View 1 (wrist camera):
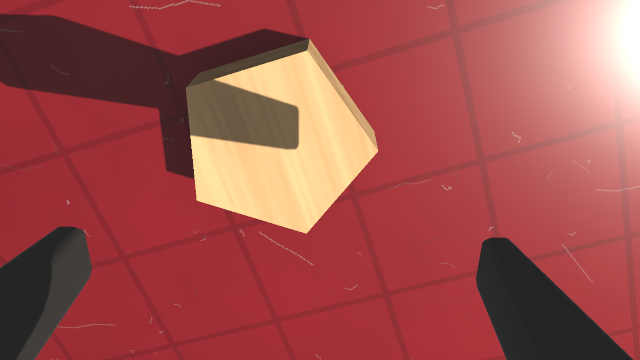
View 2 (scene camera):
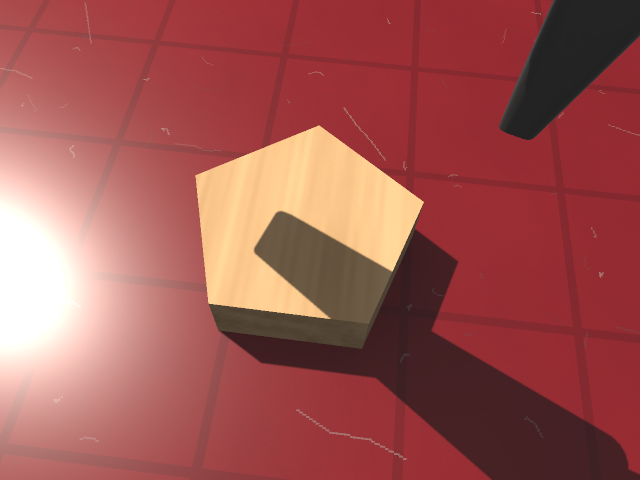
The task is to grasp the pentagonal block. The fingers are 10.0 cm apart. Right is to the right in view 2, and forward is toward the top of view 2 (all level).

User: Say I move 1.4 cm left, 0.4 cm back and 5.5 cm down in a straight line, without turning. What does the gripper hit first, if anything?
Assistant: Nothing
